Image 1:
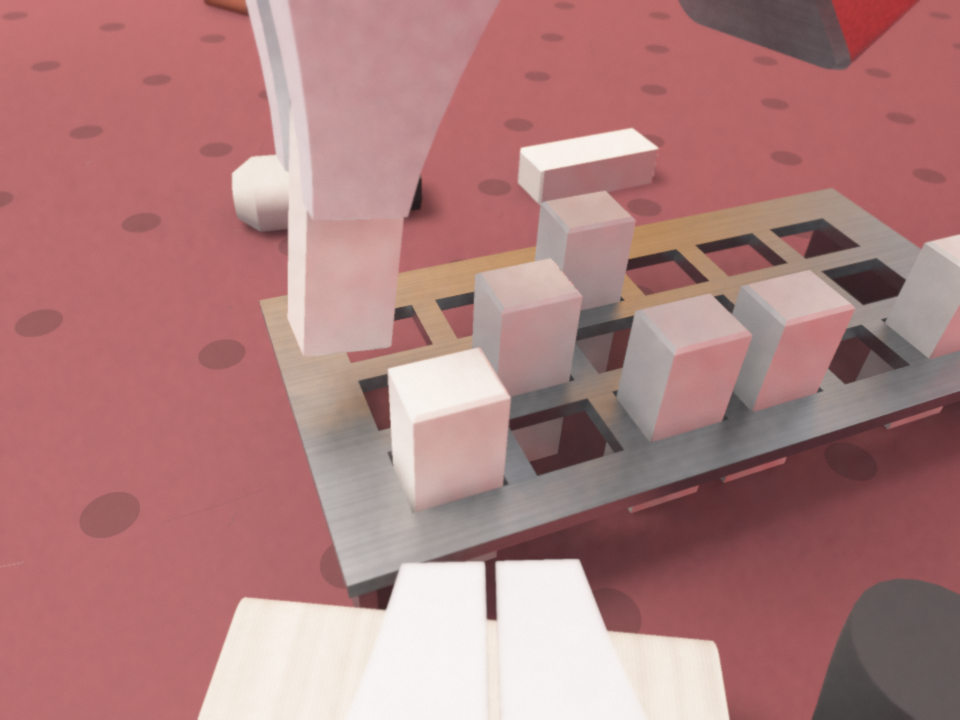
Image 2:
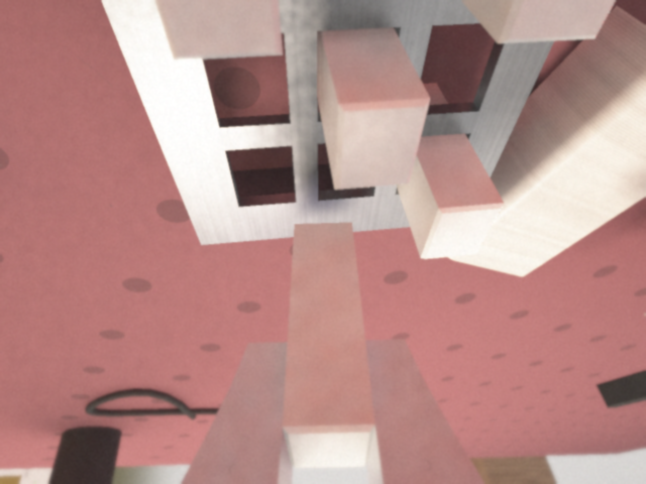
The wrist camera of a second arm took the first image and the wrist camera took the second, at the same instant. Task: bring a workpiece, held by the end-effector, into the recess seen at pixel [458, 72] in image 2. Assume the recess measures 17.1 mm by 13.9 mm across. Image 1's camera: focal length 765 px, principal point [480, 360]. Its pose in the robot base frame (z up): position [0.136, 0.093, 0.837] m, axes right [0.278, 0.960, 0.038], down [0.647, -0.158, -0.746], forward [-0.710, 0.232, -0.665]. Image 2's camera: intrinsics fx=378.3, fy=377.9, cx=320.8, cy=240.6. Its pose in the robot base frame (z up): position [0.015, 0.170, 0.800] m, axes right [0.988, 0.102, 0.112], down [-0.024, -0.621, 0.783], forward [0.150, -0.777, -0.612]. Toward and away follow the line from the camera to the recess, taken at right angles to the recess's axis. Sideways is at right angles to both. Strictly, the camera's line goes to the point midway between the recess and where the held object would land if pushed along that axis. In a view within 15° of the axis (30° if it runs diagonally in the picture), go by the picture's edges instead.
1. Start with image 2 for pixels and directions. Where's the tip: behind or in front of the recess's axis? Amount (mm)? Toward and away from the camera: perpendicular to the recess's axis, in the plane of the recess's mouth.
behind, 22.3 mm

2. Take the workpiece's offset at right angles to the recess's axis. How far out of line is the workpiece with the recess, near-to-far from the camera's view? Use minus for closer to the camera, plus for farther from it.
+22.3 mm

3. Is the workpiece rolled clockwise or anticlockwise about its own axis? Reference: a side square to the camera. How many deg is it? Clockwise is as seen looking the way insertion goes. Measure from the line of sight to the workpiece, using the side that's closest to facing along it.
0°

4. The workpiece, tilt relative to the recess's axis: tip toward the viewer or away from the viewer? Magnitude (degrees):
away, 10°

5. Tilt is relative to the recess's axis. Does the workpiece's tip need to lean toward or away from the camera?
It needs to lean toward the camera.

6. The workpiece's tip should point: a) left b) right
a

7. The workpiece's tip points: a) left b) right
b
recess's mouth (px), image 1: [563, 435]
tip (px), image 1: [338, 335]
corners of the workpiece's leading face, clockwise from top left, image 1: [292, 323], [367, 316], [385, 348], [306, 356]
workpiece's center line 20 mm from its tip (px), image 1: [344, 233]
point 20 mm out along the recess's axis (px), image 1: [577, 351]
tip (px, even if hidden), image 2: [323, 246]
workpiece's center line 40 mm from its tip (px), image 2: [328, 428]
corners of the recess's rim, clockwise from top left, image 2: [432, 25], [512, 21], [479, 111], [412, 115]
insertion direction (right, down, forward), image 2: [-0.11, -0.78, 0.61]
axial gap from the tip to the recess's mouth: 12.0 mm
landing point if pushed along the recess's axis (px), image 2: [318, 208]
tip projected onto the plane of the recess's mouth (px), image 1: [344, 384]

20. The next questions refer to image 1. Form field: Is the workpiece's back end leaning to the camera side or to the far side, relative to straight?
The back end leans 8° to the far side.

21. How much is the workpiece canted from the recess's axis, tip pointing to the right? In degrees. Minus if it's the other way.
-6

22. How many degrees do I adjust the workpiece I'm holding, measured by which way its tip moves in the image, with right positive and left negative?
6°
